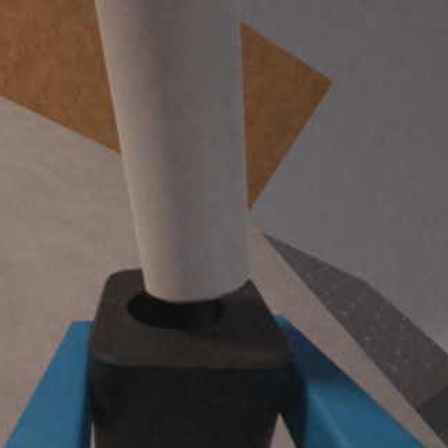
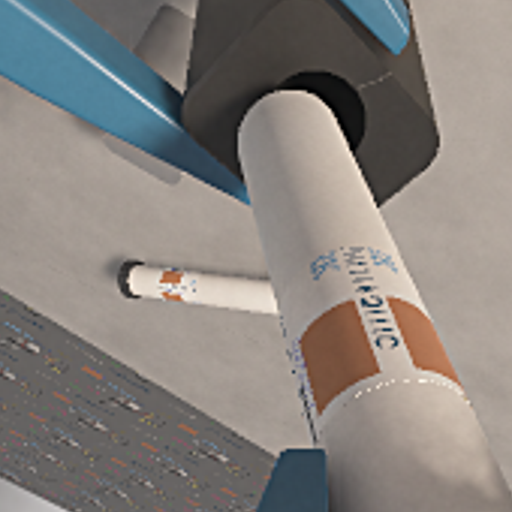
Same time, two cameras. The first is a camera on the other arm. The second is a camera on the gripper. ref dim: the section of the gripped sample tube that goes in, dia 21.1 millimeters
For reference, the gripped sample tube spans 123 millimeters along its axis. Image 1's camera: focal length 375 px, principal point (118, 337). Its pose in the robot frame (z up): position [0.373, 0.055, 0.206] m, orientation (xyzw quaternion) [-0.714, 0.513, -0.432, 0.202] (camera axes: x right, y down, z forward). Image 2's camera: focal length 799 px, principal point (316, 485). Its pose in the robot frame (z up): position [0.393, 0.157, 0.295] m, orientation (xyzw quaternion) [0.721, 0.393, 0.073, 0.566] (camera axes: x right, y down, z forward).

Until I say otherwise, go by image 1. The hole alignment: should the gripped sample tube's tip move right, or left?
left

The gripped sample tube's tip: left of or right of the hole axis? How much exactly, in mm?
4.3 mm right

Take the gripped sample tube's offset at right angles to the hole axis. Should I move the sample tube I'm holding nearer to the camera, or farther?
I should move it farther.

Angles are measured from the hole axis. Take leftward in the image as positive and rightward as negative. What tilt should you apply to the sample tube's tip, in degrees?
10°
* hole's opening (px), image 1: (174, 306)
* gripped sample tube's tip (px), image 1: (196, 283)
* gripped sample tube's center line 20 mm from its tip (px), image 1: (185, 181)
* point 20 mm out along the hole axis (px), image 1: (179, 215)
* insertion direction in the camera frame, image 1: [0.02, 0.87, 0.50]
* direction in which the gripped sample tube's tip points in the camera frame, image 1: [0.20, 0.87, 0.45]
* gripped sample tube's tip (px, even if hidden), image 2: (288, 141)
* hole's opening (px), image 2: (314, 123)
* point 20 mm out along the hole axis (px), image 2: (316, 176)
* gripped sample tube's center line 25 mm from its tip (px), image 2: (308, 199)
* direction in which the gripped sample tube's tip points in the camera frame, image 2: [-0.17, -0.71, 0.68]
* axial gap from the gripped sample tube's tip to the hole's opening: 7.2 mm
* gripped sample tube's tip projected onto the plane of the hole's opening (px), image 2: (287, 123)
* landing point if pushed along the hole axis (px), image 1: (194, 314)
